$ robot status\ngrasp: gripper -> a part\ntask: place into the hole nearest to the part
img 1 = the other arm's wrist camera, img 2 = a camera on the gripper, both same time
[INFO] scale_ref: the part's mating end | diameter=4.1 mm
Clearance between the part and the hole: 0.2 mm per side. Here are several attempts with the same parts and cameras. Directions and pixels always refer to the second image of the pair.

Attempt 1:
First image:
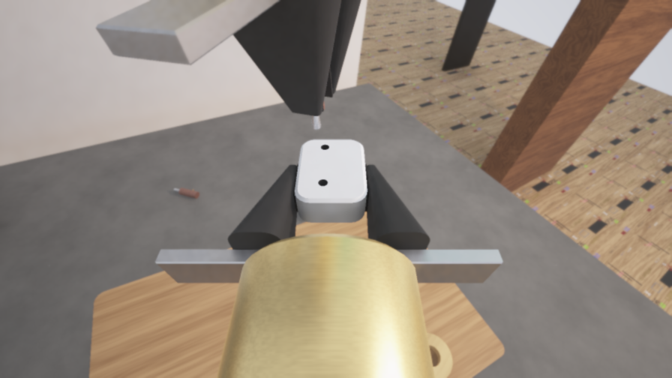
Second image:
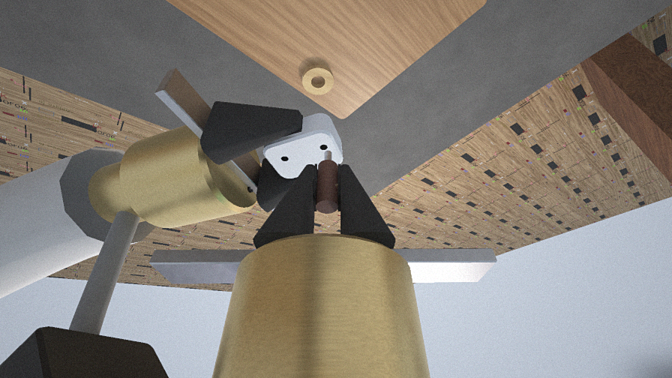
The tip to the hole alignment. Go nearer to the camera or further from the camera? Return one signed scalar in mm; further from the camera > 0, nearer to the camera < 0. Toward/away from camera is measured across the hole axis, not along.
5.0
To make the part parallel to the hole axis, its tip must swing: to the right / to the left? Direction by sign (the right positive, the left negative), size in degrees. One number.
-3.1
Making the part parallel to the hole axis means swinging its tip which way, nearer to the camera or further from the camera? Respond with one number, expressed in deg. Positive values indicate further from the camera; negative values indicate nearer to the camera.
-2.9

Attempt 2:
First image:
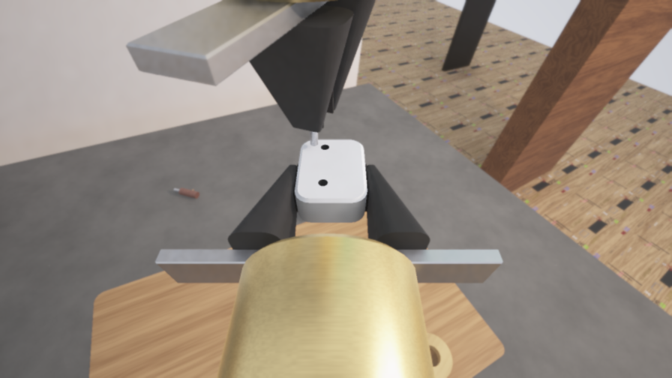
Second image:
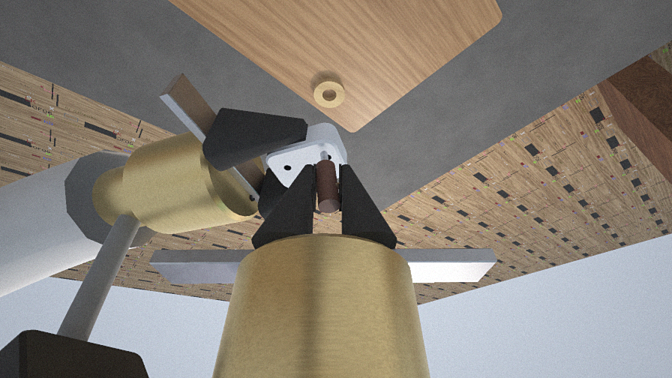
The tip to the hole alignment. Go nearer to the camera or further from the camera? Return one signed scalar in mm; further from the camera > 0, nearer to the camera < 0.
5.0
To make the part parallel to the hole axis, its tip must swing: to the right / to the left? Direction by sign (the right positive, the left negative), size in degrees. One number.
5.3
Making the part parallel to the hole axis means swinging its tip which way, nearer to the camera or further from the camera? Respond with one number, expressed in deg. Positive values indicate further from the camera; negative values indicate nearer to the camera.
-1.5

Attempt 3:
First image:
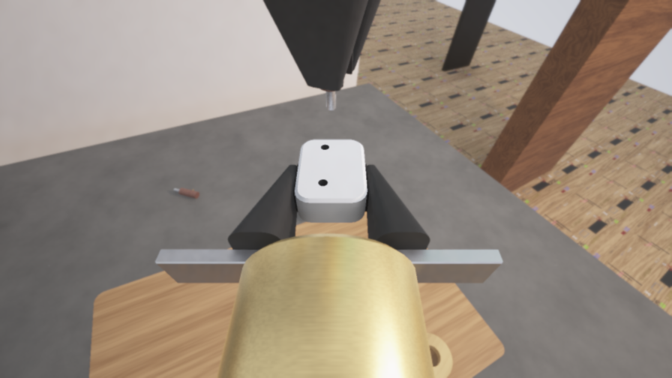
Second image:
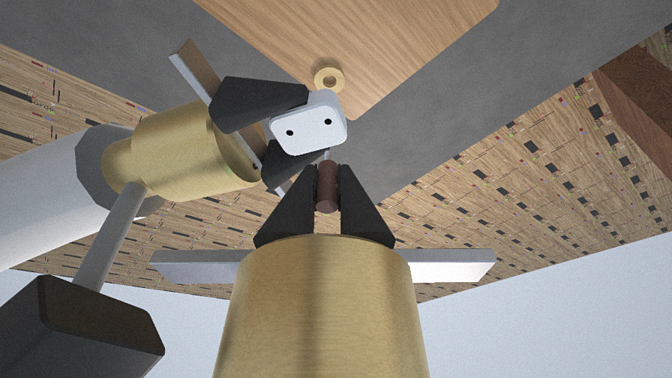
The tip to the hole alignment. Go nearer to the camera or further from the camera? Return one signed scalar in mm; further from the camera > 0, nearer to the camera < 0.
-3.7
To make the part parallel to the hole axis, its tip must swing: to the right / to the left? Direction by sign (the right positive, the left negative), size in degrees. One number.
0.0
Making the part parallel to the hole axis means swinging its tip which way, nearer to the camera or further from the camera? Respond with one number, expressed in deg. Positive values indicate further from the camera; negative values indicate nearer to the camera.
0.0

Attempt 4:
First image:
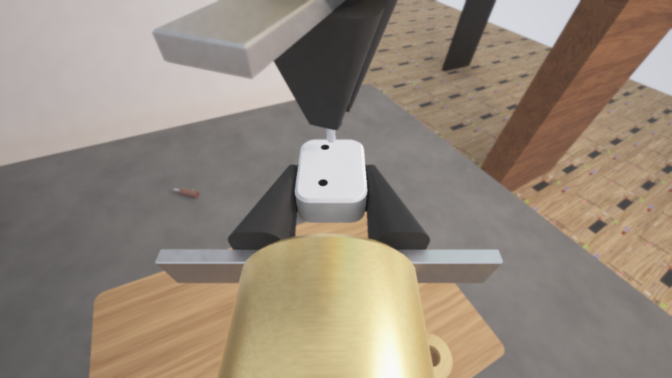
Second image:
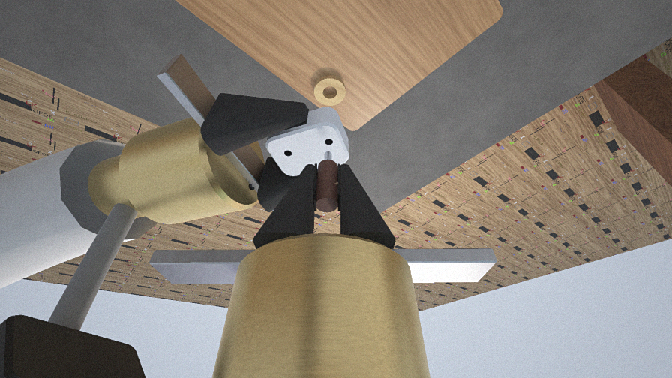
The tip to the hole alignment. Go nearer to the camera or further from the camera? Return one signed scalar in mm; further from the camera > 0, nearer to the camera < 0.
-3.8
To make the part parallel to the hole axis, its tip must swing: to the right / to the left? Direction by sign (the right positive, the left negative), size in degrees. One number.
-0.1
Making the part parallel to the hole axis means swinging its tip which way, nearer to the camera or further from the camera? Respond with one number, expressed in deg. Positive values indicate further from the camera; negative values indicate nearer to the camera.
-2.1

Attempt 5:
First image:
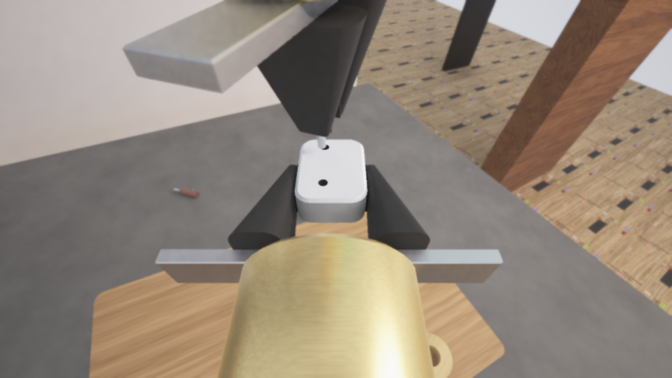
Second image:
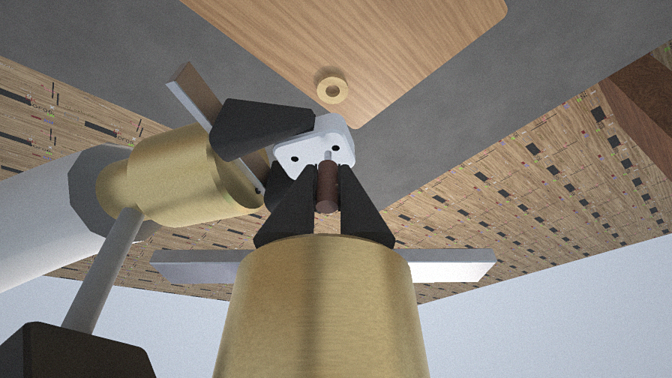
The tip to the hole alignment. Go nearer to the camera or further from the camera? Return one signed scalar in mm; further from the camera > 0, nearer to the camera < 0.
-0.1
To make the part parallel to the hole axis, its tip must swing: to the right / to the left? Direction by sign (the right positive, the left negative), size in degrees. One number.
0.0
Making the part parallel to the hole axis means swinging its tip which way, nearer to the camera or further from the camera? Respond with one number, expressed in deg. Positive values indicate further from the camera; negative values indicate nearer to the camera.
0.0
